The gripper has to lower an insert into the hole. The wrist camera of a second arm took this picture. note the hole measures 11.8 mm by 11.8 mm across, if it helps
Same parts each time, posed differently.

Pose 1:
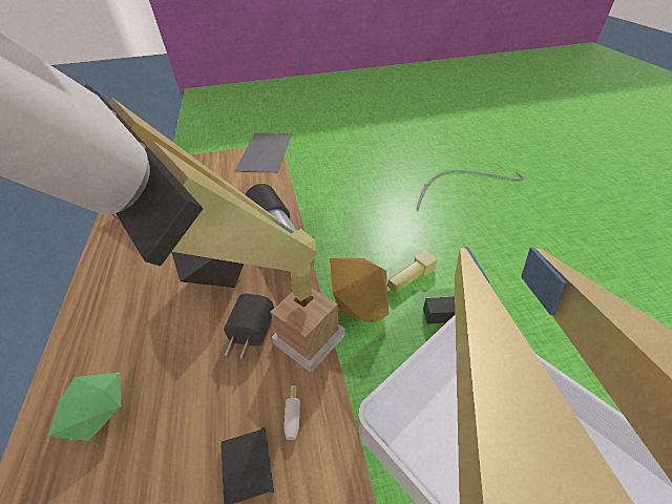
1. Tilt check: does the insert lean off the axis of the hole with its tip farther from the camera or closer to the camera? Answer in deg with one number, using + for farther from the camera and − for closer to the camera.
-3
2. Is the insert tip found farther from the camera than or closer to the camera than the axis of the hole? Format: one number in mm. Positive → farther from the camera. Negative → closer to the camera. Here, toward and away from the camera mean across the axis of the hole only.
-2.8
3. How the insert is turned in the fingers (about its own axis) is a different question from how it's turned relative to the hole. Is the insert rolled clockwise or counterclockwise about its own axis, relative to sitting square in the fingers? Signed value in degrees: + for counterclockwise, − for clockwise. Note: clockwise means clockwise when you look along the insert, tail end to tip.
-1
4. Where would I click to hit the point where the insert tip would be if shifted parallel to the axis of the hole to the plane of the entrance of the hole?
(303, 301)

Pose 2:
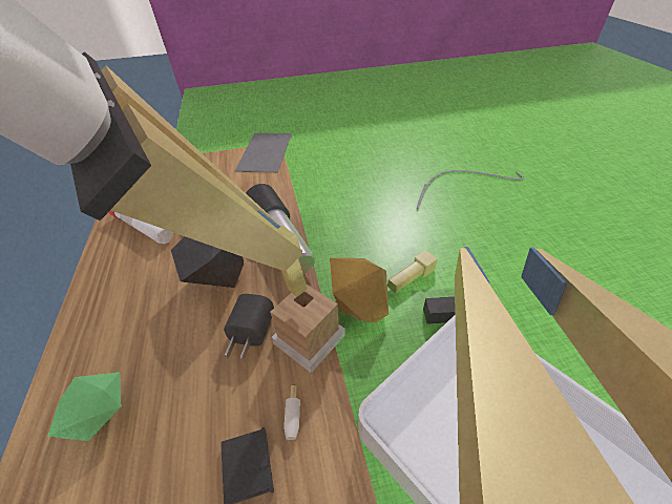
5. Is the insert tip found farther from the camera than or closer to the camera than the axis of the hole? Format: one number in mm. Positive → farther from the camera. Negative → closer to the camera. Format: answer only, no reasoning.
-2.7
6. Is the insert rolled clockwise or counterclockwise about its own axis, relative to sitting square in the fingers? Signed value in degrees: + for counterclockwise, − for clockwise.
+8
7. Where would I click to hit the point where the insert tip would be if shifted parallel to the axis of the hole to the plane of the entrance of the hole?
(300, 302)

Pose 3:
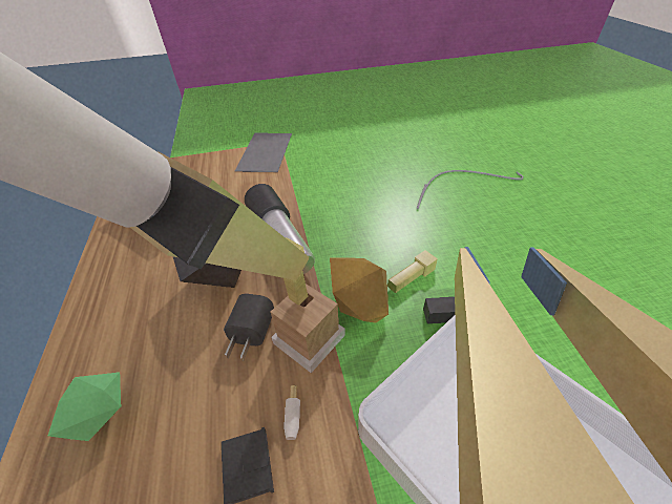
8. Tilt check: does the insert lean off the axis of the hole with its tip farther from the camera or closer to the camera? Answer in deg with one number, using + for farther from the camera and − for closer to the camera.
+1
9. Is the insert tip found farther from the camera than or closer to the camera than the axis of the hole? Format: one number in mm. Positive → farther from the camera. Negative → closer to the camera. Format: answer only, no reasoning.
-2.4
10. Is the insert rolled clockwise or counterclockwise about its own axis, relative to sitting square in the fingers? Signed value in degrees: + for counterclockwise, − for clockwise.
0
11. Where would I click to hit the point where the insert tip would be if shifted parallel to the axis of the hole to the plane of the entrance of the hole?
(299, 302)

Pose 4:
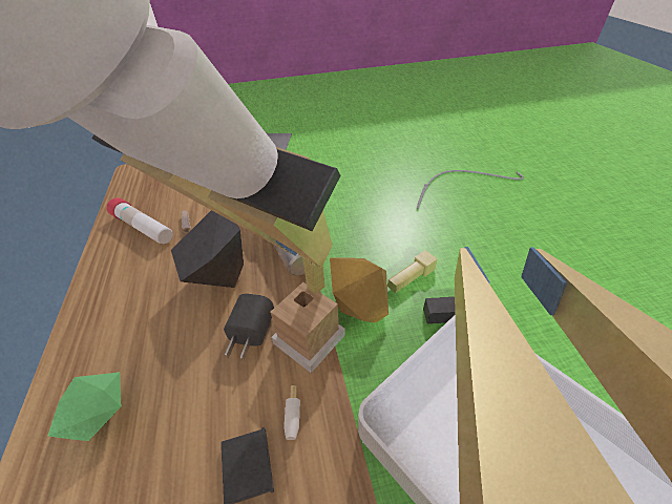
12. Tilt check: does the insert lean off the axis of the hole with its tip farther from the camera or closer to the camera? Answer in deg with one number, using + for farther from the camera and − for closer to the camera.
0
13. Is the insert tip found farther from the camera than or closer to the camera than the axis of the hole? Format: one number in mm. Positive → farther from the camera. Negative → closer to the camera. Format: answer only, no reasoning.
+9.6
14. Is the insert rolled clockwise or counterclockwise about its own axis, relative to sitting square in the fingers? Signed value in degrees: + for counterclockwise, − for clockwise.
-14
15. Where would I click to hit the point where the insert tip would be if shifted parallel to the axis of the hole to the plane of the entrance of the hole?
(316, 287)

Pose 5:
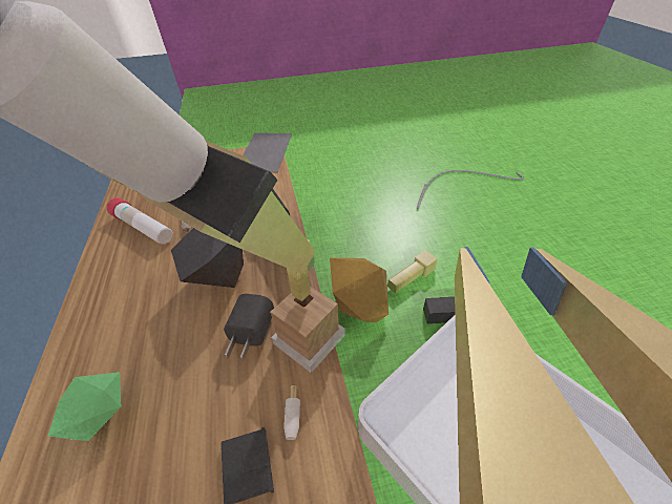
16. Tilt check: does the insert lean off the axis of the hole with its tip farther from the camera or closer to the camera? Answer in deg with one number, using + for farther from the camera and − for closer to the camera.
0
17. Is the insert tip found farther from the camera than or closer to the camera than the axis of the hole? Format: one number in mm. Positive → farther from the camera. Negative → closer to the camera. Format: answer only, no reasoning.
-1.1
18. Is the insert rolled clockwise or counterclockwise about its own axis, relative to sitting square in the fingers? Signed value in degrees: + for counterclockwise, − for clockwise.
0
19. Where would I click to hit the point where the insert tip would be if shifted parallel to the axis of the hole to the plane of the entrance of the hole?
(302, 300)
